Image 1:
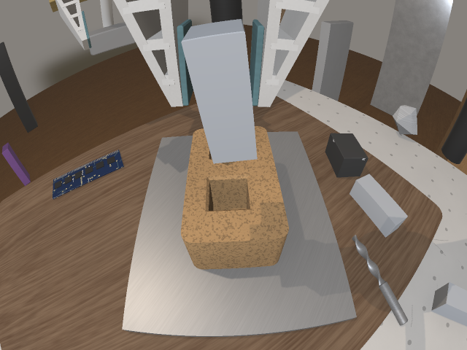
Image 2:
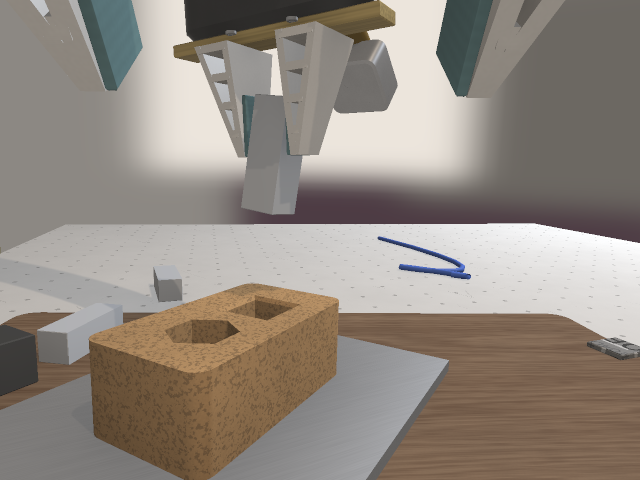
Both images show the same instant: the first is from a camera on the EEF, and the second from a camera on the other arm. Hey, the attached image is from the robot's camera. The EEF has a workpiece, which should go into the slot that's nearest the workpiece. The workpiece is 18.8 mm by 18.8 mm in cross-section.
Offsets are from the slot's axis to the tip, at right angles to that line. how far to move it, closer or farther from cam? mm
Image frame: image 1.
farther, 11.6 mm

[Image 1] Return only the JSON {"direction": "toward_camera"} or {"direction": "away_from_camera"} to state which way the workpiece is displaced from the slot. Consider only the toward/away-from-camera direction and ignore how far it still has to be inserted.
{"direction": "toward_camera"}

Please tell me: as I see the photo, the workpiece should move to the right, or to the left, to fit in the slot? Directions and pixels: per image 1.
To the left

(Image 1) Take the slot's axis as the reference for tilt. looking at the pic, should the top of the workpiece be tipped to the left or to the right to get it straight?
right

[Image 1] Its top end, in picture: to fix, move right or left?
right

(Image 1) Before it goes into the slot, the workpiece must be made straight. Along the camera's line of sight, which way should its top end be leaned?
Away from the camera
